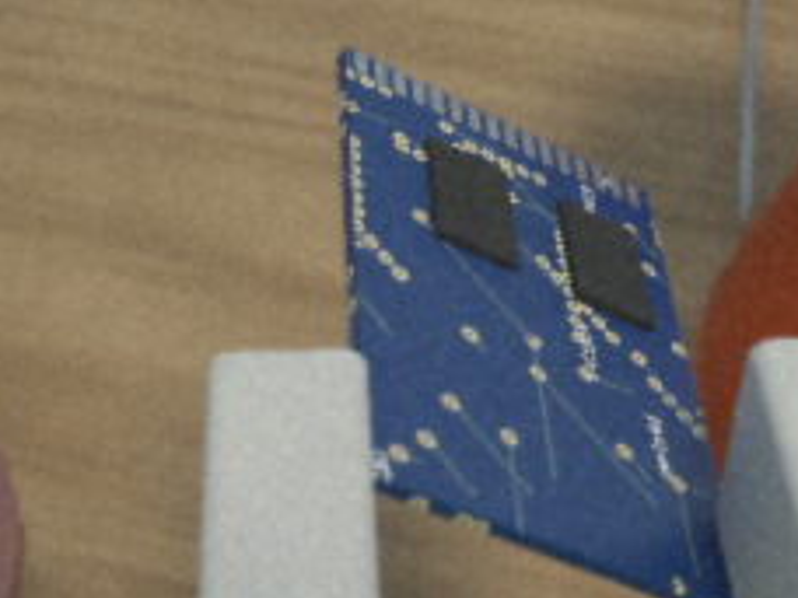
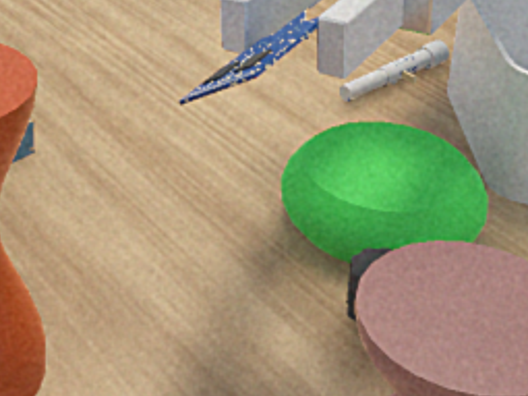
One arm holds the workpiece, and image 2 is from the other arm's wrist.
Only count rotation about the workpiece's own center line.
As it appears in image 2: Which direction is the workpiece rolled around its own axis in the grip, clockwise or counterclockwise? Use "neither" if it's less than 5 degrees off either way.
counterclockwise
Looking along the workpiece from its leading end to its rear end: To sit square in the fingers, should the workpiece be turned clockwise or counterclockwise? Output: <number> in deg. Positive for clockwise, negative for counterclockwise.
31
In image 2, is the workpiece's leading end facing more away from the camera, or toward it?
toward
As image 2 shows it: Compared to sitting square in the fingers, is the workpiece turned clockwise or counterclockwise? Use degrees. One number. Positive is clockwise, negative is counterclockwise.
-31
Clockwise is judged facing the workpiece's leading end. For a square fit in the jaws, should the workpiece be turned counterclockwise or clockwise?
clockwise
